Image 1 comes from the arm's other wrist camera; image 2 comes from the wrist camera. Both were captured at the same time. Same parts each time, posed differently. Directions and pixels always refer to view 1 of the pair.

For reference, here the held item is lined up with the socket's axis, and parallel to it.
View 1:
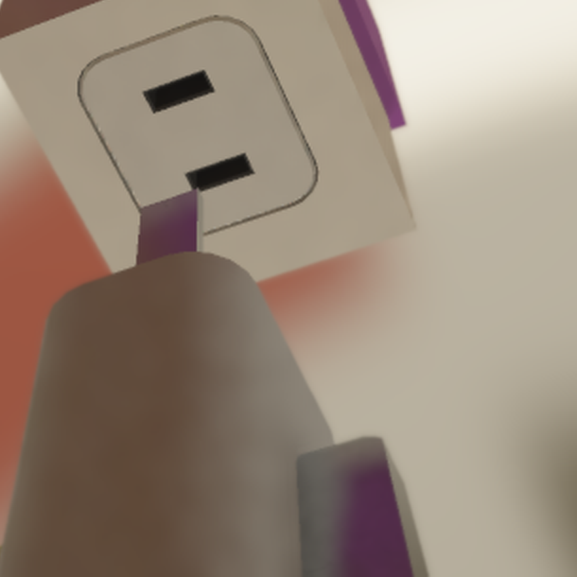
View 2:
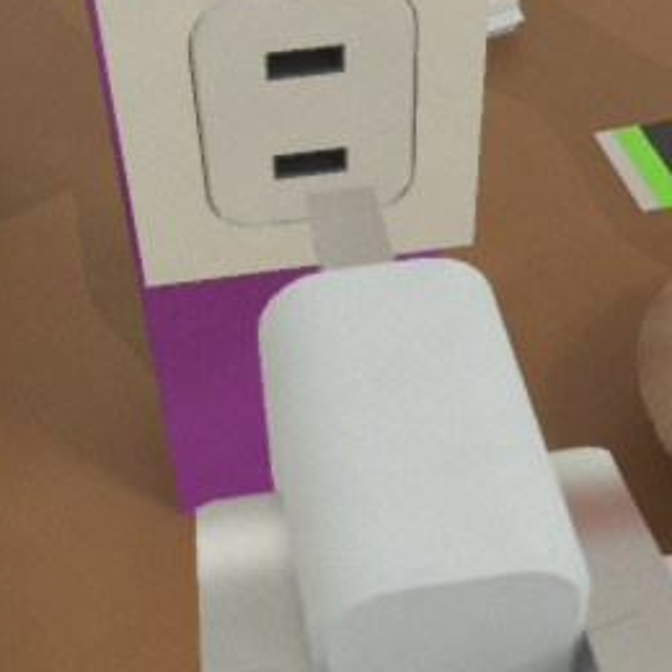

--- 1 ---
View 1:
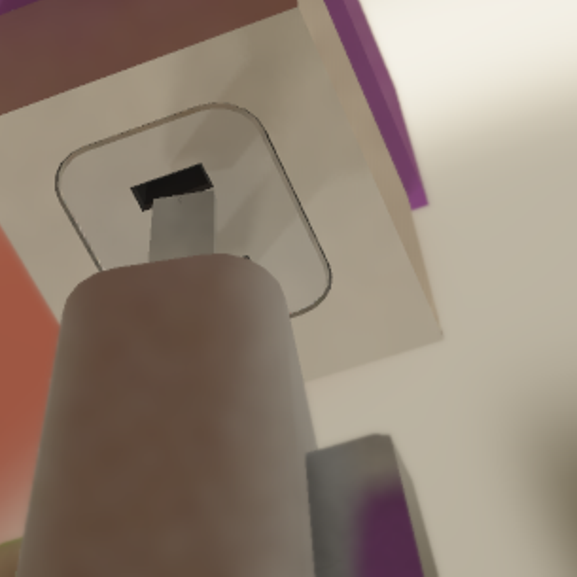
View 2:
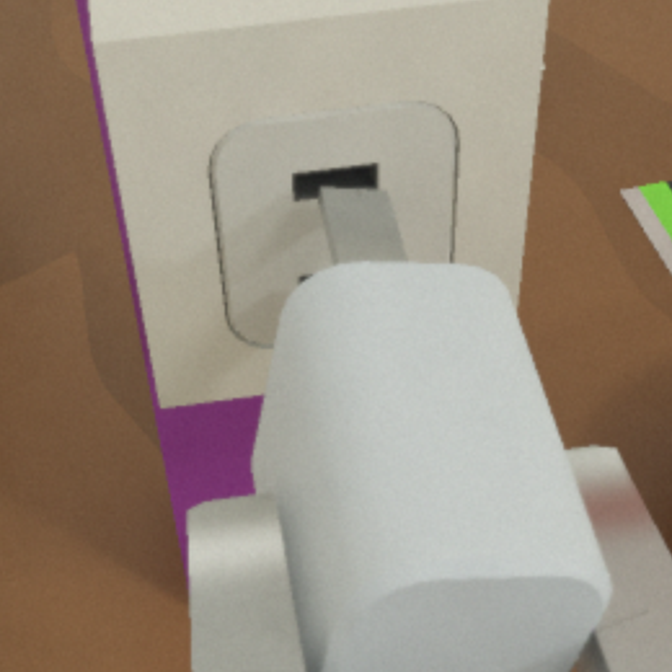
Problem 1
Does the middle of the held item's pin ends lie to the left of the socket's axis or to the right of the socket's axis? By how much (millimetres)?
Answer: 0 mm
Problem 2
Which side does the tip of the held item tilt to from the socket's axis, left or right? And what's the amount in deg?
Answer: 0°
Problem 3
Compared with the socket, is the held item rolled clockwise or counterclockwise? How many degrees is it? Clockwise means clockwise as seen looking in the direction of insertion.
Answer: 12° clockwise
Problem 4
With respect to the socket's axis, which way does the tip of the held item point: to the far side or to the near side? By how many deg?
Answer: 0°
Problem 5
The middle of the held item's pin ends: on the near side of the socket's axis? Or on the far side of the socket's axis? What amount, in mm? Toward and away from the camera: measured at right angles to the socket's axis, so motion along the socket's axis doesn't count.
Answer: 0 mm

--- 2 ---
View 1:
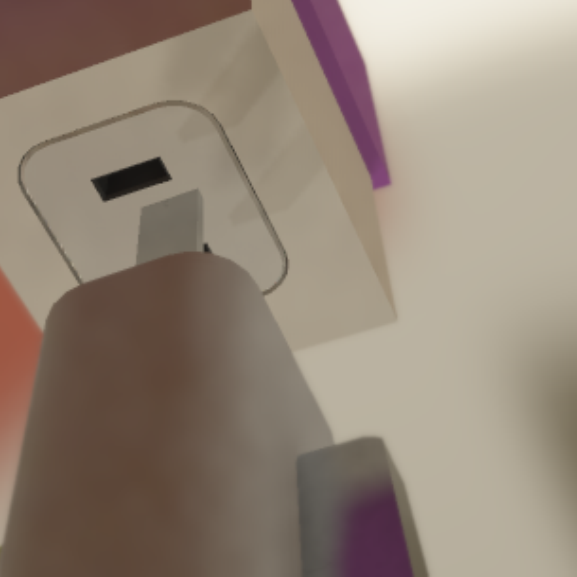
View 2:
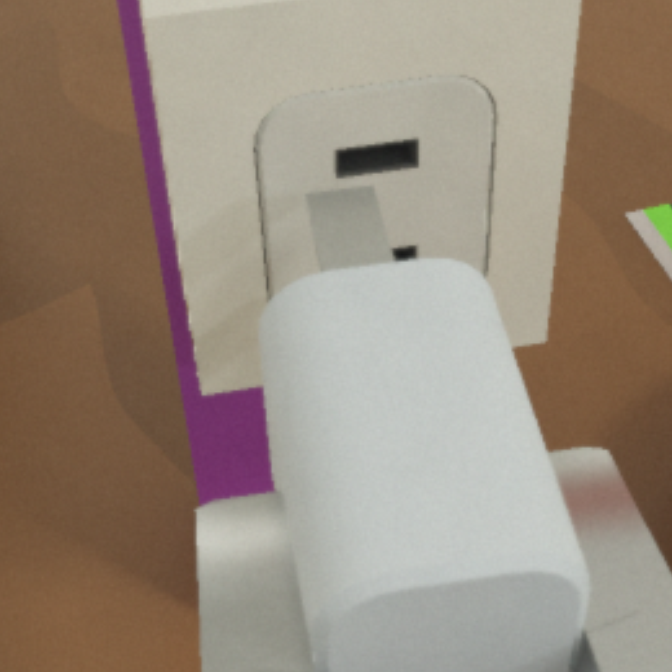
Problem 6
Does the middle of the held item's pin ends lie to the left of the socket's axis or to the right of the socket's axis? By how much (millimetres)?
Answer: 5 mm right
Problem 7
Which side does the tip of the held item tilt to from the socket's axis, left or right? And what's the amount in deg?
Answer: 0°
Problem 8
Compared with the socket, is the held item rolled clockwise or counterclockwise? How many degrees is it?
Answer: 0°
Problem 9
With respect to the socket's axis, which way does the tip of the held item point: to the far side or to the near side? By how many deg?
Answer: 3° to the far side
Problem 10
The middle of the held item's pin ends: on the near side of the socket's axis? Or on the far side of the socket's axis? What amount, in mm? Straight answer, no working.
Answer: 1 mm to the near side
